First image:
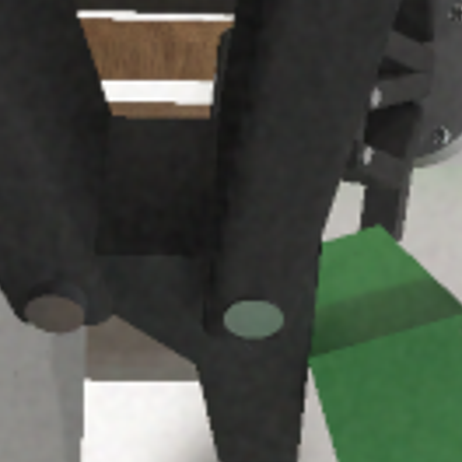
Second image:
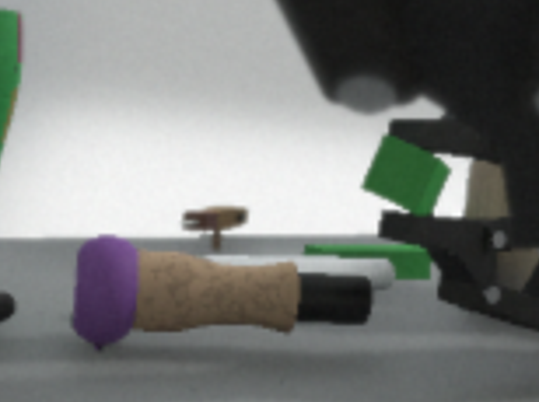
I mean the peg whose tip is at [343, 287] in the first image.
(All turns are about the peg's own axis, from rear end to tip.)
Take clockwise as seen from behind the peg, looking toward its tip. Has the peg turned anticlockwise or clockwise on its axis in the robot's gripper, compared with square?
anticlockwise
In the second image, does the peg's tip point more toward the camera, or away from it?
toward
